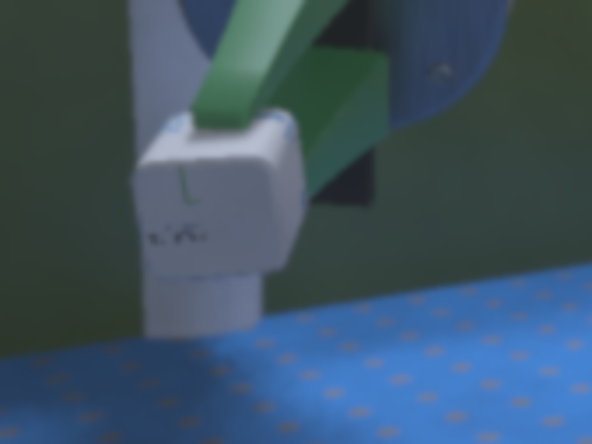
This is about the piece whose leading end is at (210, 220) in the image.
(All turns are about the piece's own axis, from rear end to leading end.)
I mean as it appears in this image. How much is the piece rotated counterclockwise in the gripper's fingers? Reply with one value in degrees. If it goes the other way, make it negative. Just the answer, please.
6

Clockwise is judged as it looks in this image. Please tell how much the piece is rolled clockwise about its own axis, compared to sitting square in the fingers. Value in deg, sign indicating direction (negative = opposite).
-6
